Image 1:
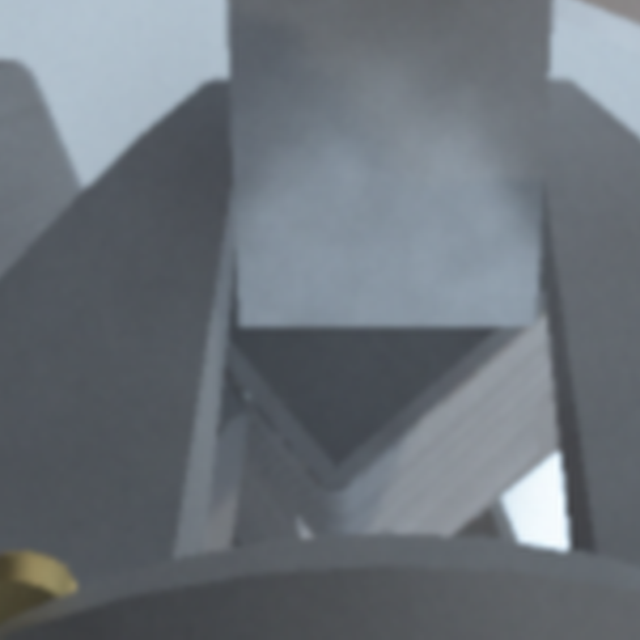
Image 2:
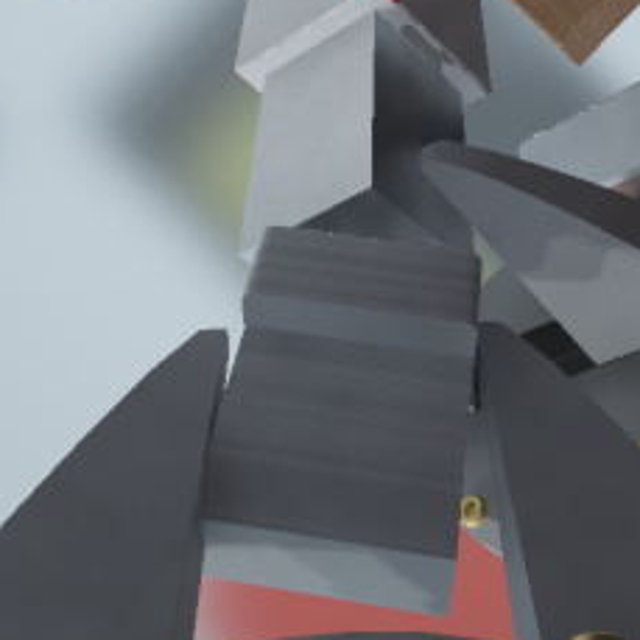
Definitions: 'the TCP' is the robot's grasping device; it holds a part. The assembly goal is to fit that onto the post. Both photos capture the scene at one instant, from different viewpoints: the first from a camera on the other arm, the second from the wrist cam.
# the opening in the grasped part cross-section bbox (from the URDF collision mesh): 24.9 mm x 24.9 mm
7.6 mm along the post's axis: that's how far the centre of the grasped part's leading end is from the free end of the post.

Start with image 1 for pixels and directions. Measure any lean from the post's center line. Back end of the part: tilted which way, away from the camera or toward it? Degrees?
Away from the camera, 7°
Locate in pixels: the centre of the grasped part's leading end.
(361, 279)
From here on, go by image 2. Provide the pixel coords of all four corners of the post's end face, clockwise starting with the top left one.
(237, 255), (370, 186), (476, 272), (347, 329)
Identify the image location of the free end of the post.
(358, 263)
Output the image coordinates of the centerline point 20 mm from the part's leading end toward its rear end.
(344, 445)
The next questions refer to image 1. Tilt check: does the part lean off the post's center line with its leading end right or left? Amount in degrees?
5° left
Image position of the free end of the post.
(388, 215)
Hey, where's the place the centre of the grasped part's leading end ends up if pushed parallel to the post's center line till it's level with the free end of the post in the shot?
(361, 214)
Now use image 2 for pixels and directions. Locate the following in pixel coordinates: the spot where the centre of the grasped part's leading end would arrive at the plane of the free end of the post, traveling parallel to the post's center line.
(371, 257)
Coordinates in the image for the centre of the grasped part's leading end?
(370, 303)
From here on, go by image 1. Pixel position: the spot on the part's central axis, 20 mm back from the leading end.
(379, 412)
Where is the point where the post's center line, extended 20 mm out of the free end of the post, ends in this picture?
(387, 378)
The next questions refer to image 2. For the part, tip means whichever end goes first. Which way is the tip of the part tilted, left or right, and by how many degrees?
Right, 8 degrees
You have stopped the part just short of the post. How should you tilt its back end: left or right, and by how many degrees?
Right, 8°
